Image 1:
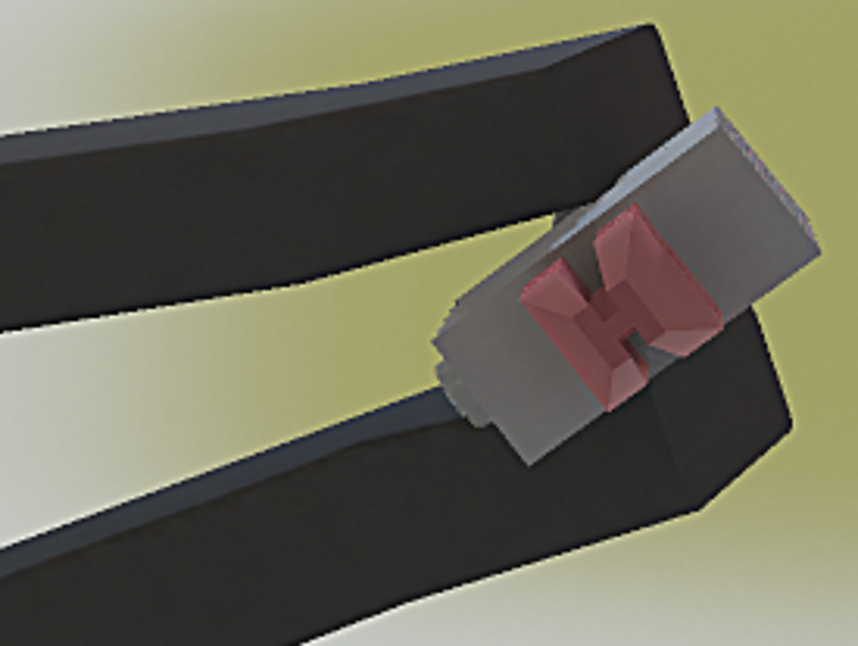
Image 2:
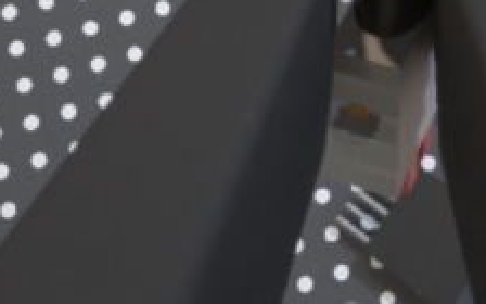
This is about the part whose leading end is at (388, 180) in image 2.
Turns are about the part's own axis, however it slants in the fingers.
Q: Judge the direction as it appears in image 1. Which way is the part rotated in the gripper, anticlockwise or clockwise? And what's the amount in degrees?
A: anticlockwise, 19°
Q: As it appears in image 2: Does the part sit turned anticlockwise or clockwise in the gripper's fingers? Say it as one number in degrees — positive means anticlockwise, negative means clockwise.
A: -19
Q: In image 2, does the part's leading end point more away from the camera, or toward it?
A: away
